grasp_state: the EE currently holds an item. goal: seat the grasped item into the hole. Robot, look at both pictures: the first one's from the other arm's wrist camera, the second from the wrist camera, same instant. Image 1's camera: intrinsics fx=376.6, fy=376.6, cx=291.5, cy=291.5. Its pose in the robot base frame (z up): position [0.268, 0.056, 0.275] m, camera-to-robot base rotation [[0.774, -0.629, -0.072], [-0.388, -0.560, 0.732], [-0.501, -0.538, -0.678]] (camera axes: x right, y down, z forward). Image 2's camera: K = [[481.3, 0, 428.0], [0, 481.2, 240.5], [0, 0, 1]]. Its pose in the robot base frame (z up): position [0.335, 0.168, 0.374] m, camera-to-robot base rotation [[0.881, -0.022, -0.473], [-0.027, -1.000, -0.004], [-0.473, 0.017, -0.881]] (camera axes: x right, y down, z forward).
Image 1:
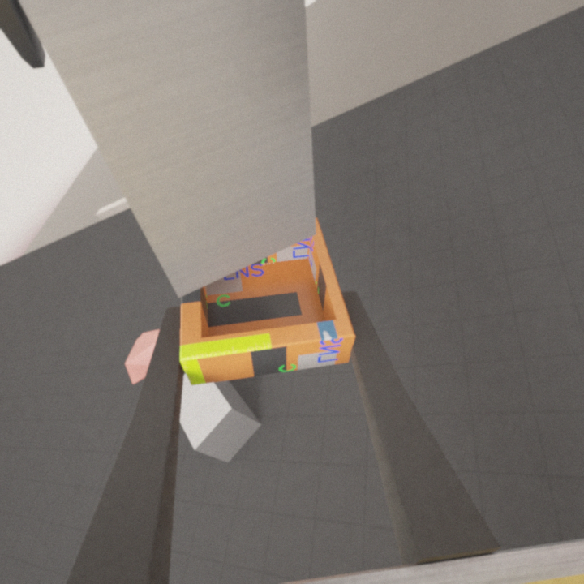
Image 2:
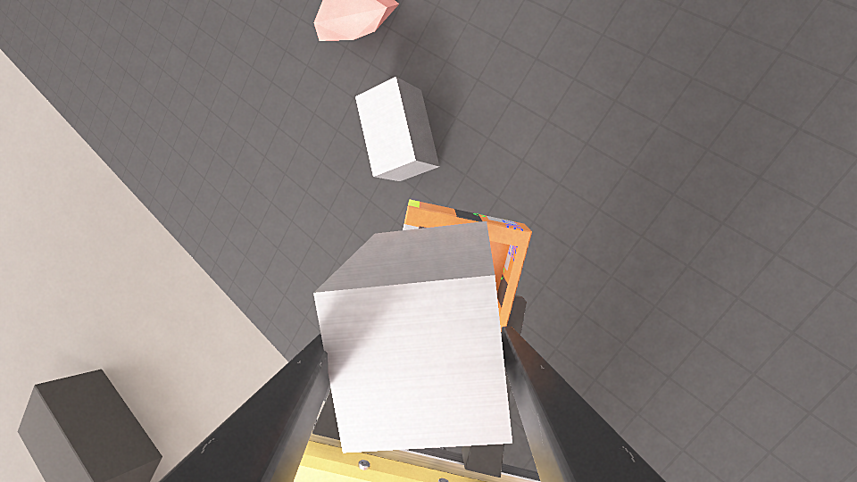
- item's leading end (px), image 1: (221, 221)
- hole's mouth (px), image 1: (262, 277)
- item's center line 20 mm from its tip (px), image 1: (202, 159)
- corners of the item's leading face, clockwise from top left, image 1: (137, 210), (253, 165), (316, 234), (178, 297)
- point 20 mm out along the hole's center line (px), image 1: (258, 230)
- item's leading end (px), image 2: (437, 281)
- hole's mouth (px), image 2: (457, 283)
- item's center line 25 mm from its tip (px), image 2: (430, 305)
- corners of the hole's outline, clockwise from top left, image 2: (419, 225), (517, 246), (493, 337), (399, 319)
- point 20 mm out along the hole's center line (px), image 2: (461, 301)
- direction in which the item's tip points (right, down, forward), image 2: [0.09, -0.21, 0.97]
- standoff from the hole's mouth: 20.0 mm
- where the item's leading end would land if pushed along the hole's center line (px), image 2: (435, 265)
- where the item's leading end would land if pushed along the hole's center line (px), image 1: (230, 269)
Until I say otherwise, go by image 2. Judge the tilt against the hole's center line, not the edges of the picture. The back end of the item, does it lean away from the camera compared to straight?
No
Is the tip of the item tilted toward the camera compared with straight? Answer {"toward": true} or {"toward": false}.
{"toward": false}
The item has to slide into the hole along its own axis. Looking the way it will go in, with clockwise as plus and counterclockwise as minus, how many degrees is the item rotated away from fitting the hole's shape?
-20°
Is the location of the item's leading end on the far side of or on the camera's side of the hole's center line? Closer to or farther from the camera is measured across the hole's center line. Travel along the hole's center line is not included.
camera's side
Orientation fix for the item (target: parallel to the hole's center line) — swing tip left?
yes
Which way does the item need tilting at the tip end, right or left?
Left
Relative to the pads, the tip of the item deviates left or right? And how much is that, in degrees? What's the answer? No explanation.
6° right
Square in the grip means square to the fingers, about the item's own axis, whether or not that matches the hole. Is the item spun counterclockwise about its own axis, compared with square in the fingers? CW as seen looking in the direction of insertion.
yes
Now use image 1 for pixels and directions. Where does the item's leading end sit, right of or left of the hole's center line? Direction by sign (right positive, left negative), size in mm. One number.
-9.9
